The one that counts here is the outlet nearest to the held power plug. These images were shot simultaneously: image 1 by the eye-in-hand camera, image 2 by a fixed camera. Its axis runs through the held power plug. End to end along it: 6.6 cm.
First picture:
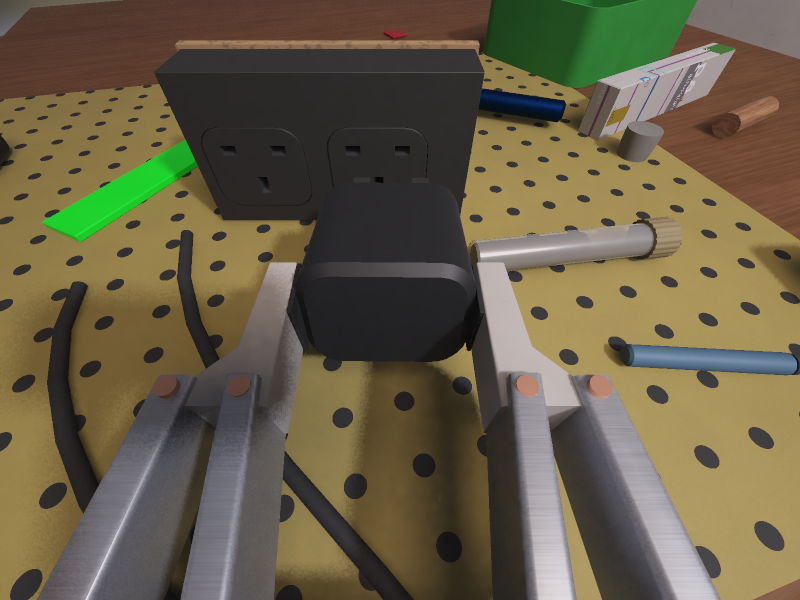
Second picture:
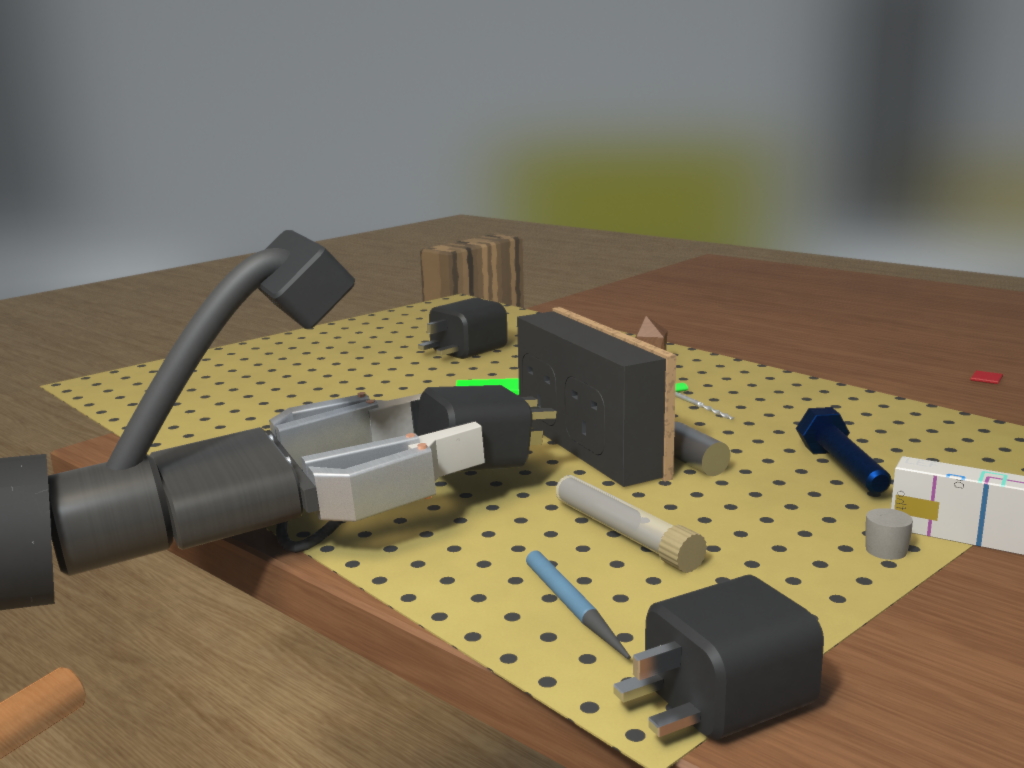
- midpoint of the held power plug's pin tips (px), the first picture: [391, 204]
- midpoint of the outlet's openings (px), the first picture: [378, 170]
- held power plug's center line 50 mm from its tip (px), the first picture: [387, 285]
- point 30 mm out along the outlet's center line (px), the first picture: [376, 210]
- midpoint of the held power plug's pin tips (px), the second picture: [542, 423]
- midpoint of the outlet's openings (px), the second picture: [584, 415]
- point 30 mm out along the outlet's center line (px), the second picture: [537, 424]
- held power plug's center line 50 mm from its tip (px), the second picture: [460, 427]
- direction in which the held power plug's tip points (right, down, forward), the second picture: [0.89, -0.03, 0.45]
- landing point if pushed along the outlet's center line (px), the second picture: [589, 414]
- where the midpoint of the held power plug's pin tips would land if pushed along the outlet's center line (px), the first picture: [392, 164]

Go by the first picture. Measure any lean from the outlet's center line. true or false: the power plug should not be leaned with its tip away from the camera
true

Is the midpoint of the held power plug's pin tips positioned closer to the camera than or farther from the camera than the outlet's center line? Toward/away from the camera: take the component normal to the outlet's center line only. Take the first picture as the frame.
closer

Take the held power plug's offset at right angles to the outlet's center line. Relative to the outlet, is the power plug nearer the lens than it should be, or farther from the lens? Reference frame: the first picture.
Nearer
